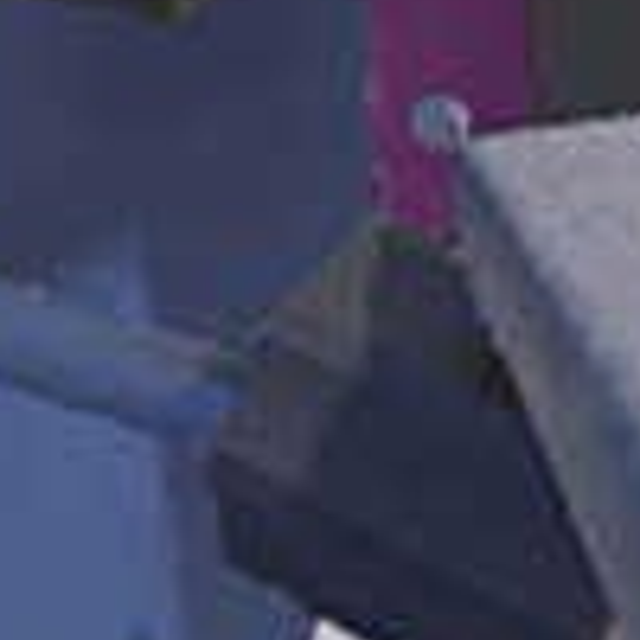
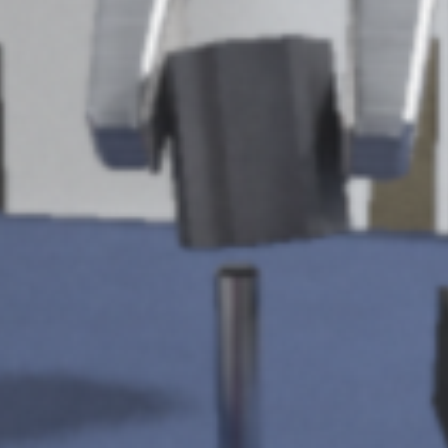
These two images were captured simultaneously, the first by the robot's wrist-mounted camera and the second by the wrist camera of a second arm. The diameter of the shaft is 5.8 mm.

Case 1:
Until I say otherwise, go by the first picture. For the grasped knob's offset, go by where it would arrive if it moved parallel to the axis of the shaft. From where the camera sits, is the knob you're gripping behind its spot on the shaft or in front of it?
In front
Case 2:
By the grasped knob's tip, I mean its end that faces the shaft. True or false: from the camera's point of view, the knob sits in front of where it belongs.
True
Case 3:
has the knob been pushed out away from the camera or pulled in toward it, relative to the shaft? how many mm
pulled in toward the camera, 3 mm
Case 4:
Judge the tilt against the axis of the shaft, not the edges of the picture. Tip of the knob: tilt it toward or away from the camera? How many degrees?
Toward, 2°
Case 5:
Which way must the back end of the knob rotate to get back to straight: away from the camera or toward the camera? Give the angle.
Away from the camera, 2°
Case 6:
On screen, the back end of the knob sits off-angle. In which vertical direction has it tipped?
Down
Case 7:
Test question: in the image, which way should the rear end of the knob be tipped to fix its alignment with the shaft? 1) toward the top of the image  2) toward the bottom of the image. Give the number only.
1
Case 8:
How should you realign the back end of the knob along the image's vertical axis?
Tilt it up
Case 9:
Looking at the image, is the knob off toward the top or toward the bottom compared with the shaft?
It's off toward the top of the image.
